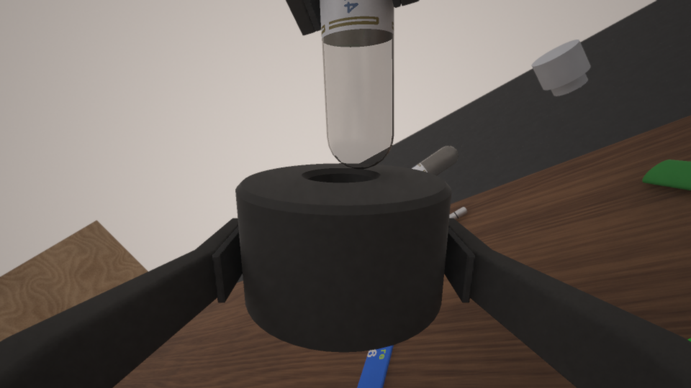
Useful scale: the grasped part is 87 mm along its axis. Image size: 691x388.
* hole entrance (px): (341, 174)
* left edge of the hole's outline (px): (307, 174)
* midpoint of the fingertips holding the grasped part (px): (361, 10)
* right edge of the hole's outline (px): (375, 174)
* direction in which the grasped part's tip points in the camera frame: [0.04, 0.97, 0.23]
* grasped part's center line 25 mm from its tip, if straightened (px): (362, 97)
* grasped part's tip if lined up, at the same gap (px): (341, 168)
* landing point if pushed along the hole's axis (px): (360, 174)
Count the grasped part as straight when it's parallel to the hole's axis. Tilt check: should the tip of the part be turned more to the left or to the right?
left
